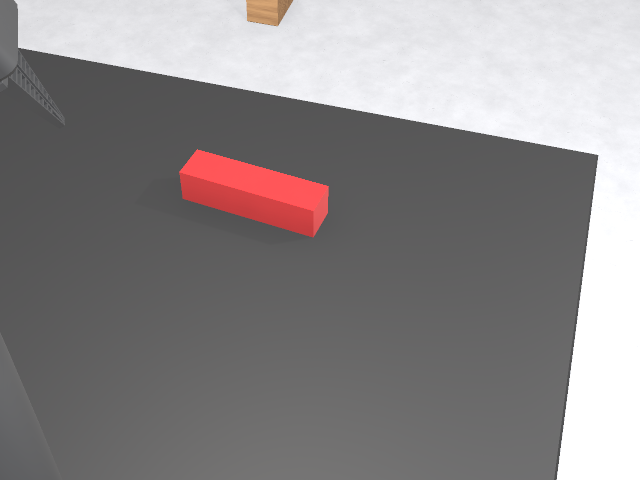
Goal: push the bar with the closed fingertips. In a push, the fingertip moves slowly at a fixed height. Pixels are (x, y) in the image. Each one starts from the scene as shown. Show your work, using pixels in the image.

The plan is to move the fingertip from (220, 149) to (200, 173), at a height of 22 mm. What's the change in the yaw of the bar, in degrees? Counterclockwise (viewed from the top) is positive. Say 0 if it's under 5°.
Center of mass: (254, 192)
Looking along the push, its line passes 51 mm right of the center of mass.
Pushing on the right turns it counterclockwise.
Answer: 21

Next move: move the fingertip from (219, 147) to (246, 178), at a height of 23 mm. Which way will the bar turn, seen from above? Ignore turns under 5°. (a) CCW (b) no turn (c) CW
Center of mass: (254, 192)
The line of the push goes through the center of mass.
The fingertip meets that side 55° from head-on, so it slides along it, and the force ends up right of the center of mass.
That turns it counterclockwise.
Answer: a
